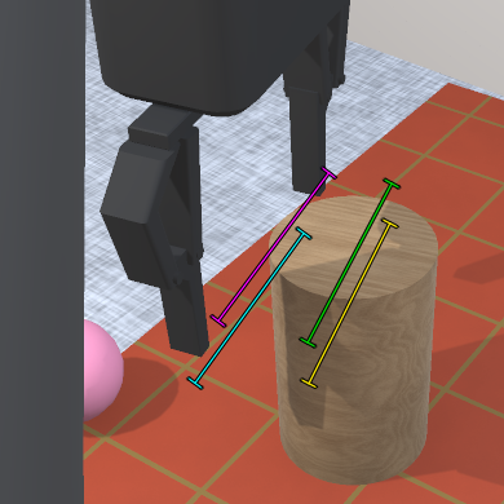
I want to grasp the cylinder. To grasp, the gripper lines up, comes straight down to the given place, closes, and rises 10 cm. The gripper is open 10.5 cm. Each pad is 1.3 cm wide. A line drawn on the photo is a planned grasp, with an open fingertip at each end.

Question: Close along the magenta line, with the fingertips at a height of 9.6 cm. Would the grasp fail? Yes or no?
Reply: Yes
